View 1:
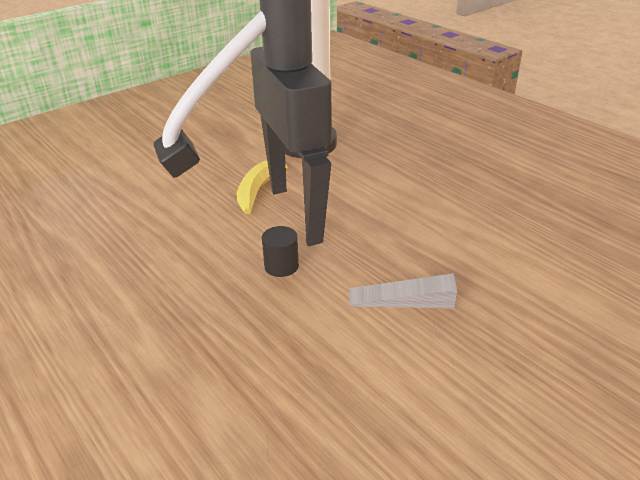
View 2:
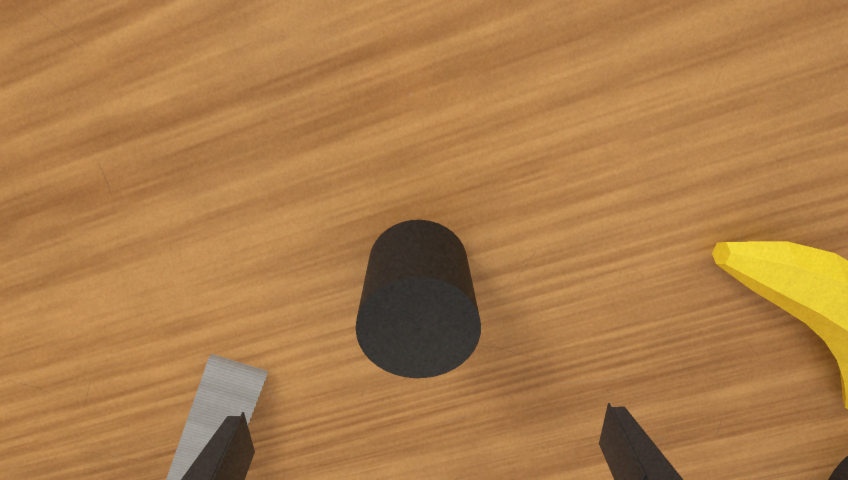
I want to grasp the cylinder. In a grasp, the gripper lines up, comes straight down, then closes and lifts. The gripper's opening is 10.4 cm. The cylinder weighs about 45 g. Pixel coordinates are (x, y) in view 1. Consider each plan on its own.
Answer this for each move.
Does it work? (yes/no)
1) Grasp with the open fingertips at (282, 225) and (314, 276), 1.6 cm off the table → no
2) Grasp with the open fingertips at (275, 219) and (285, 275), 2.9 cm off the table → yes
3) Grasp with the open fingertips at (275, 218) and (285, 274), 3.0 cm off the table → yes
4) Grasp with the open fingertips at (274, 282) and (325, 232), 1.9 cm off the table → no
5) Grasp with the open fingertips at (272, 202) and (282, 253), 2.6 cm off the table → no
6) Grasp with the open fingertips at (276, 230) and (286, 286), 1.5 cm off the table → yes
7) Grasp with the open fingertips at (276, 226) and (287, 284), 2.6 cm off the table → yes
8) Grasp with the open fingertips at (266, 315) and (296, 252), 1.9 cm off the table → no
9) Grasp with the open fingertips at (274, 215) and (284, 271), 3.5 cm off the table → yes
